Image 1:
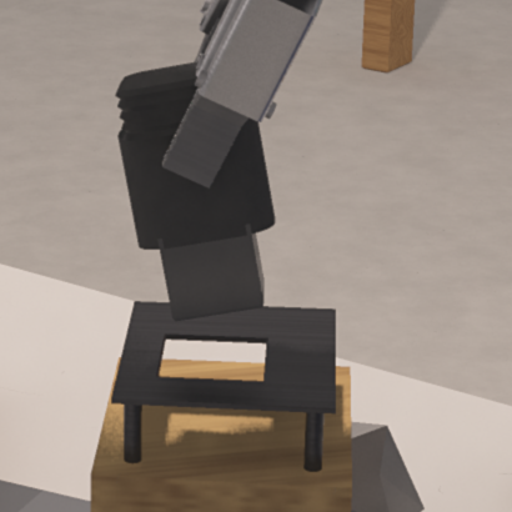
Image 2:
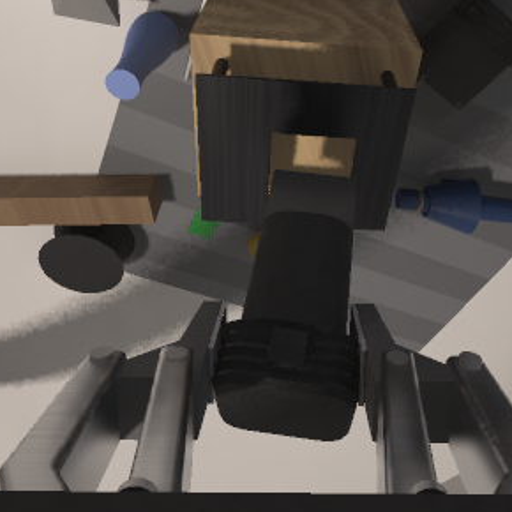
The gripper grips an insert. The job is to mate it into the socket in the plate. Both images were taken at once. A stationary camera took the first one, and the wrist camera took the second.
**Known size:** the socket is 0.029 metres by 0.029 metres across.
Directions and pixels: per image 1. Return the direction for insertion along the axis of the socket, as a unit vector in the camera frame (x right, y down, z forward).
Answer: [0.01, 0.94, 0.35]
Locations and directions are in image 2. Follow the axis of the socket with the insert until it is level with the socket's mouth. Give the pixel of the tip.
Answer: (313, 168)
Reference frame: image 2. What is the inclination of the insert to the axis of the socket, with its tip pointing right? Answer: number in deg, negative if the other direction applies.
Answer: 8
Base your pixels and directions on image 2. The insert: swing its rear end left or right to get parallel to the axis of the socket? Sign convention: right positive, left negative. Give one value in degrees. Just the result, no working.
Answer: 8
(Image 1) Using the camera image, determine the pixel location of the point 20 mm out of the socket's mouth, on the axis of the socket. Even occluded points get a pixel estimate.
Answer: (214, 291)
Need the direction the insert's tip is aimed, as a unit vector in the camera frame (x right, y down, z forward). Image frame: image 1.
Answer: [0.19, 0.96, 0.21]
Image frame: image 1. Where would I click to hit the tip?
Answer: (219, 302)
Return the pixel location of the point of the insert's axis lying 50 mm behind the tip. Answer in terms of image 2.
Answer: (292, 348)
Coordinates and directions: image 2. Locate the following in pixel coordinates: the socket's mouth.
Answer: (310, 171)
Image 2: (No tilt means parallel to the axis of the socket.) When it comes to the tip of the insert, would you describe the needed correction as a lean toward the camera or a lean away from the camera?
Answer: Away
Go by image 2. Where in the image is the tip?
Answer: (314, 198)
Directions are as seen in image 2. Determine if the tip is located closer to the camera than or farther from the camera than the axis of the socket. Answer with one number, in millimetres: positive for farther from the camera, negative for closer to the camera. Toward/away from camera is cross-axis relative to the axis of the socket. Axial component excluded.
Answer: -1
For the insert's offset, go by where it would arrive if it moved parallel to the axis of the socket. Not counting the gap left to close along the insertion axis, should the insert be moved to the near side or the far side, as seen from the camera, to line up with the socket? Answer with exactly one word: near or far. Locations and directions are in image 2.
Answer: far
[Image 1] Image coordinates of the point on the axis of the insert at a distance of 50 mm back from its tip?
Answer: (188, 129)
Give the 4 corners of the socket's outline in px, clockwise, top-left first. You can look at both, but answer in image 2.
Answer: (271, 134), (357, 140), (346, 205), (268, 201)
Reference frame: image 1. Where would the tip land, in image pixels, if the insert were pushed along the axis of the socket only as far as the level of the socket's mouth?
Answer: (218, 357)
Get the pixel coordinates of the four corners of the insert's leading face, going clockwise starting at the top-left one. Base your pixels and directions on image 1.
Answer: (179, 298), (262, 285), (262, 307), (175, 321)
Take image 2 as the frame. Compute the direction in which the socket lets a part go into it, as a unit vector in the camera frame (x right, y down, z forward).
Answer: [-0.01, -0.56, 0.83]
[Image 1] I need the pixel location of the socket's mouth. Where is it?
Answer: (213, 356)
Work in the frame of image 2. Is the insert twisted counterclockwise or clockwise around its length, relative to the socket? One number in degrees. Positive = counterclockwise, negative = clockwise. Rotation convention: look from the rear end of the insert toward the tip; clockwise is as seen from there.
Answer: 2
